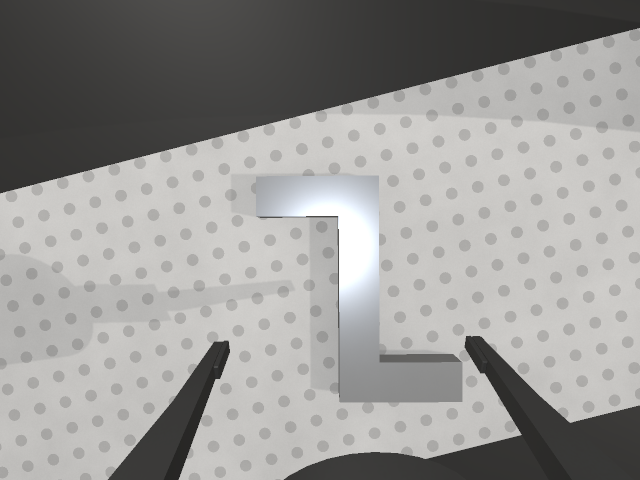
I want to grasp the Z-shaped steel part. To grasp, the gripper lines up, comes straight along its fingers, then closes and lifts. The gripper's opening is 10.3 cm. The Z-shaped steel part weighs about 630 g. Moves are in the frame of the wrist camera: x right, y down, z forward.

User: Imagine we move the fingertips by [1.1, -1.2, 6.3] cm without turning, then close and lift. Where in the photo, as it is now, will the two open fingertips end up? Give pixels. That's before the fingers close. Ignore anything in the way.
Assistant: [274, 296] and [441, 292]

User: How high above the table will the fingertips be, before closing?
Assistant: 0.6 cm

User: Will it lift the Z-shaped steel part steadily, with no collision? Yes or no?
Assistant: Yes
